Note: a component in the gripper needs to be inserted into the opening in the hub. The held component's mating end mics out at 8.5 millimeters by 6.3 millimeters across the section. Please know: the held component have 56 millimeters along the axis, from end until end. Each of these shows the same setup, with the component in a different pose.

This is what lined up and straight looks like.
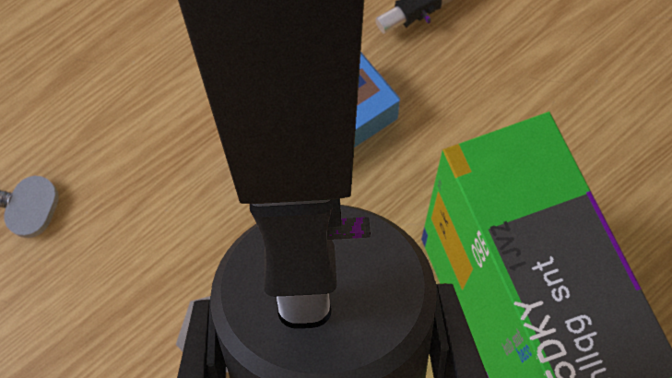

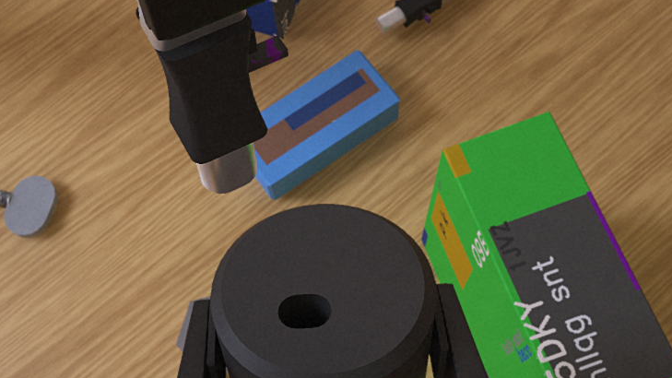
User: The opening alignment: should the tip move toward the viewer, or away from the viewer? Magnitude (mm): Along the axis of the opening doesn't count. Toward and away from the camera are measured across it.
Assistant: 9.1 mm toward
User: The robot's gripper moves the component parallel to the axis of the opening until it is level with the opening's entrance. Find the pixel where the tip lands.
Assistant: [249, 274]
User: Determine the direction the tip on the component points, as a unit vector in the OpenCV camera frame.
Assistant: [0.07, 0.50, 0.86]

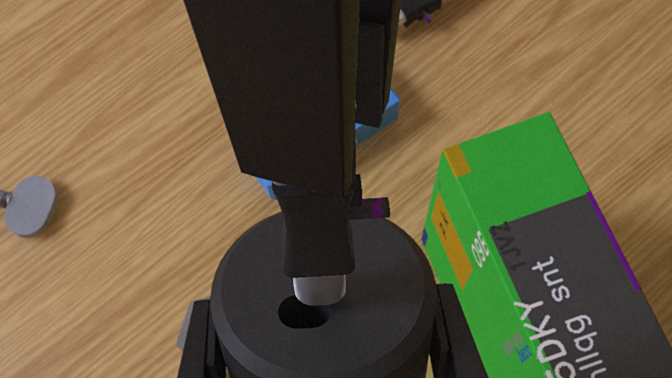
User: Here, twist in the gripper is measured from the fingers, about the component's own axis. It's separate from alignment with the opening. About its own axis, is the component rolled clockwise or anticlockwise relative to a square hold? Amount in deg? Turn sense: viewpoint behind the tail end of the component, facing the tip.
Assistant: 23° anticlockwise
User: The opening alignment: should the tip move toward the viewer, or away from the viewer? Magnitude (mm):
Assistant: 2.2 mm toward
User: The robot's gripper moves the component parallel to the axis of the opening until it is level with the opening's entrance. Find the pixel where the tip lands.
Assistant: [320, 298]
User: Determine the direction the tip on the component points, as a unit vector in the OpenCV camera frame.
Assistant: [0.06, 0.60, 0.80]

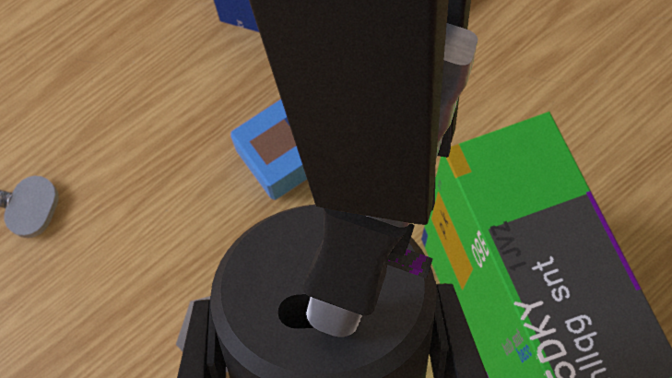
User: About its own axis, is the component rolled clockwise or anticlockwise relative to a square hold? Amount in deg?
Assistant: 1° clockwise
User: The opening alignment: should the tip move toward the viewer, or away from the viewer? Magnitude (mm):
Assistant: 3.6 mm away
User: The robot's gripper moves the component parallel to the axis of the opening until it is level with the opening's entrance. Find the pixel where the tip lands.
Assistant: [332, 327]
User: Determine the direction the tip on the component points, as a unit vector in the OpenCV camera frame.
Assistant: [-0.13, 0.59, 0.80]

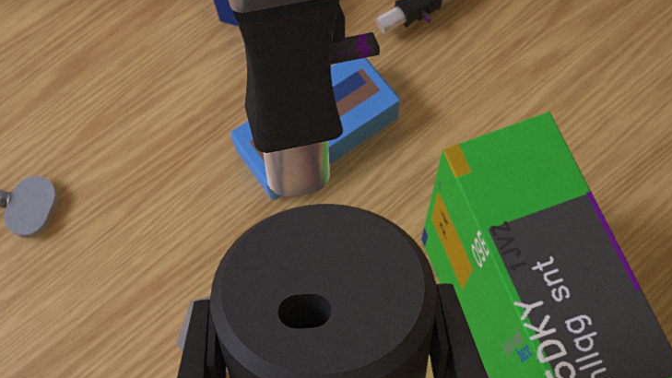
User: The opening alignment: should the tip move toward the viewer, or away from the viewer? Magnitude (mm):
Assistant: 2.0 mm toward
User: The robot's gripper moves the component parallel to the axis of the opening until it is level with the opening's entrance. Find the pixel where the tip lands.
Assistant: [310, 300]
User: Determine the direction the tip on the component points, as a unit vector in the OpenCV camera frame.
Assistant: [0.07, 0.60, 0.80]

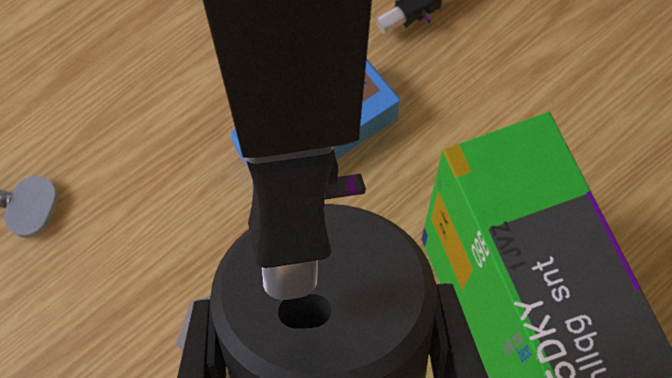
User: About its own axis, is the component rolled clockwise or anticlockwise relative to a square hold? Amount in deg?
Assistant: 3° anticlockwise
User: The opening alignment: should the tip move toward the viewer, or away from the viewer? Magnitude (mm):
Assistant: 0.0 mm
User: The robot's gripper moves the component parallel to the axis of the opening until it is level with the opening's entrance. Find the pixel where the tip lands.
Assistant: [294, 312]
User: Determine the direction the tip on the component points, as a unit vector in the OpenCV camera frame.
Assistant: [0.01, 0.64, 0.77]

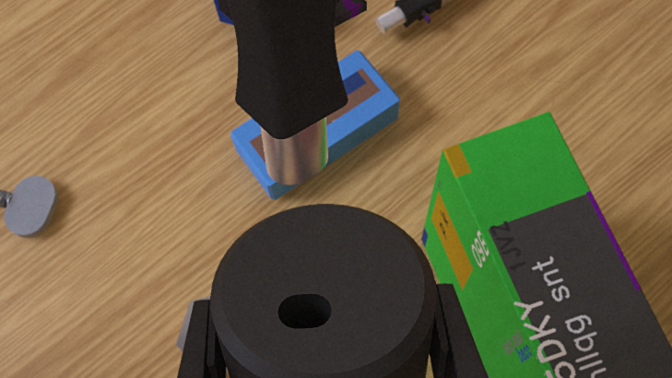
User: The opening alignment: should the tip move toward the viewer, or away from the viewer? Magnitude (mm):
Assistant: 1.4 mm toward
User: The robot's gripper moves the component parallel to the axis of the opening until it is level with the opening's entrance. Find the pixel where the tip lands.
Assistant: [310, 303]
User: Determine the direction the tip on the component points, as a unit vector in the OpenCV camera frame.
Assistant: [0.07, 0.60, 0.79]

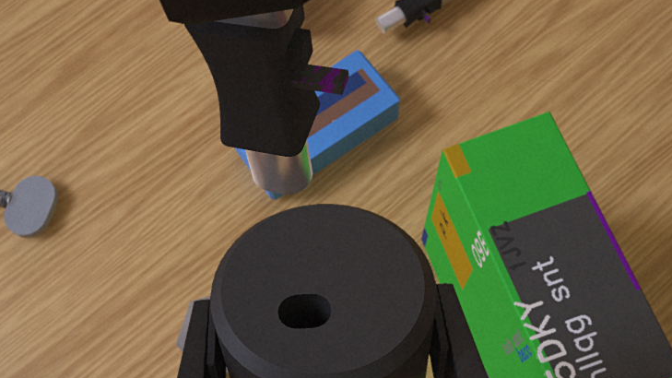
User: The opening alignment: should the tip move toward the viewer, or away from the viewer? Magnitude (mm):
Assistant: 4.3 mm toward
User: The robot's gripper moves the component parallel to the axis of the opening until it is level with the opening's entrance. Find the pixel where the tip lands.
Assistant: [296, 290]
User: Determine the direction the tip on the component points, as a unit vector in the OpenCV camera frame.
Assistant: [0.13, 0.54, 0.83]
